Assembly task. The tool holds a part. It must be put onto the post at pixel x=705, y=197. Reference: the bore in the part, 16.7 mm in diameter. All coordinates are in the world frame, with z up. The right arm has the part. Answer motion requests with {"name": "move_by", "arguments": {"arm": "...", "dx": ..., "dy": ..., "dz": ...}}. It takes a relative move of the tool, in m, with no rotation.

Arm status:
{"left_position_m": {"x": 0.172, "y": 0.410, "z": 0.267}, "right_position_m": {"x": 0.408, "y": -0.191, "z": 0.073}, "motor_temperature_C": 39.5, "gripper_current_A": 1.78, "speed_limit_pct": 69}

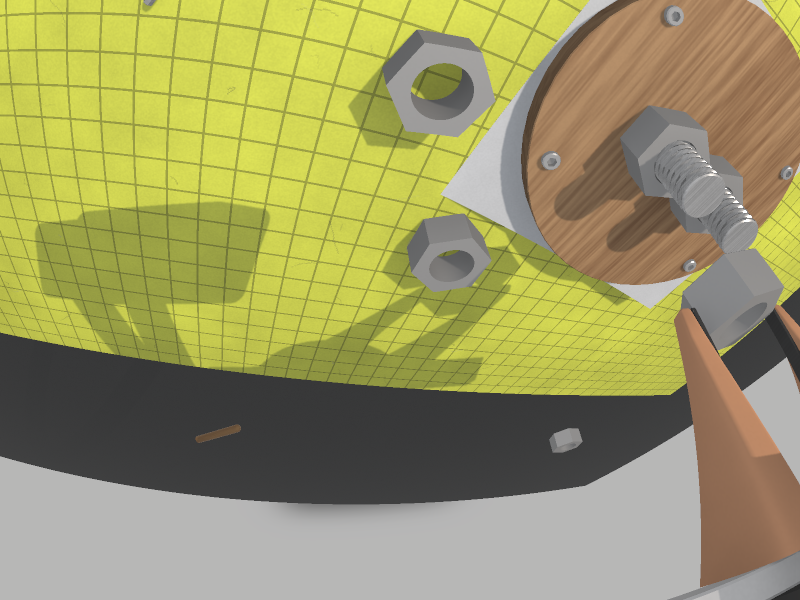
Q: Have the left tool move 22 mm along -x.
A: {"name": "move_by", "arguments": {"arm": "left", "dx": -0.022, "dy": 0.000, "dz": 0.000}}
